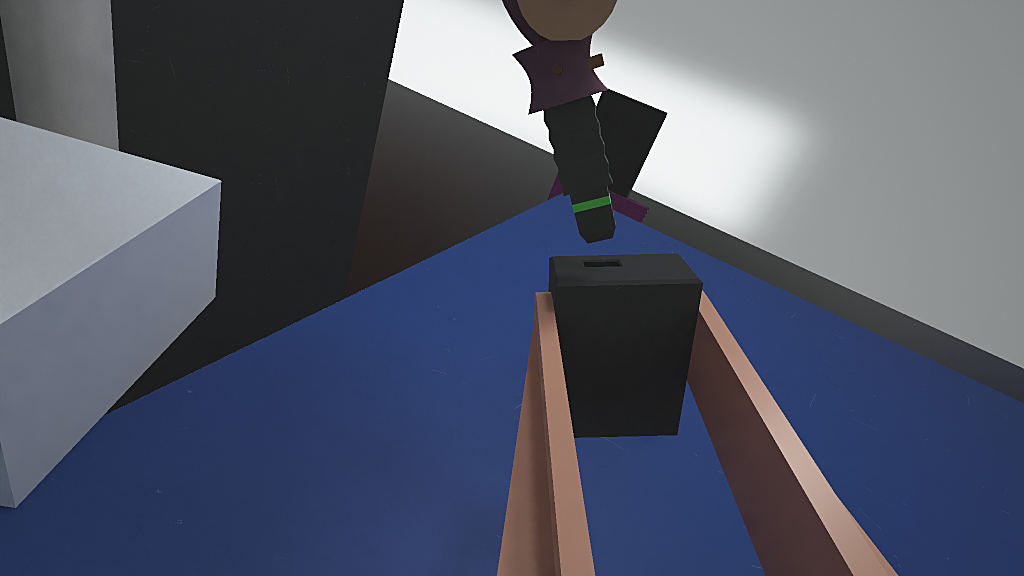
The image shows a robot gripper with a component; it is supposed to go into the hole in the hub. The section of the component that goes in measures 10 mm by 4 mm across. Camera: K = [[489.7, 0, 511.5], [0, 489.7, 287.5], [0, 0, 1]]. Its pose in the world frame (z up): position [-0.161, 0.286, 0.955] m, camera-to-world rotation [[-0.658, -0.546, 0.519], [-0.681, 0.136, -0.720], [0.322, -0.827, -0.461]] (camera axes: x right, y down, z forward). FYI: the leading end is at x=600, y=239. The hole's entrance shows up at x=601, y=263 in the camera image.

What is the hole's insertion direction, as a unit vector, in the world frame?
[-0.27, -0.21, -0.94]
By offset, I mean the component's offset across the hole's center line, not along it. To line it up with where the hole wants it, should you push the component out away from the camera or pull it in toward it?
Push out
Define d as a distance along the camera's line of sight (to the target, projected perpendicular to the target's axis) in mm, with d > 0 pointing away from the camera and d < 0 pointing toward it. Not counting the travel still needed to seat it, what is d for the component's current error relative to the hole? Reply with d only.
-5.1
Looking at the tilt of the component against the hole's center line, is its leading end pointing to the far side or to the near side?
near side
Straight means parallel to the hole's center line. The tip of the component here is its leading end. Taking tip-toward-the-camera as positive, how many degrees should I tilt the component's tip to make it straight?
-5 degrees
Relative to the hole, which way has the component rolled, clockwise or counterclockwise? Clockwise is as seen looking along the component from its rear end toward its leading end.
clockwise
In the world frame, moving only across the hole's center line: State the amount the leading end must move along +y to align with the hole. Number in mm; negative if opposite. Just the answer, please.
-4.6
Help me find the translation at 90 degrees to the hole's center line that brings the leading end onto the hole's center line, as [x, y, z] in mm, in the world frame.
[2.4, -4.6, 0.3]
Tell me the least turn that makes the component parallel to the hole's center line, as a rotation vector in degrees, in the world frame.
[6, -16, 2]
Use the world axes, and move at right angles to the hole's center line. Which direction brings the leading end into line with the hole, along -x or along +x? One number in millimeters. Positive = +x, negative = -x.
2.4
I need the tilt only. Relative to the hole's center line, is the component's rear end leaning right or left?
left
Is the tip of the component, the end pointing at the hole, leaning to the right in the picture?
Yes
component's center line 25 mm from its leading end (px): x=578, y=150
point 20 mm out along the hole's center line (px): x=606, y=196
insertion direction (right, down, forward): [0.02, 0.90, 0.44]
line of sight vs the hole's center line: 67°
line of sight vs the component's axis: 75°
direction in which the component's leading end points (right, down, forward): [0.28, 0.91, 0.30]
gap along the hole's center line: 9.3 mm
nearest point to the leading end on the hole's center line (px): x=603, y=233
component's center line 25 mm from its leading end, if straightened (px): x=606, y=147
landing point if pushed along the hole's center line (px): x=598, y=269
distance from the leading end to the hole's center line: 5.2 mm
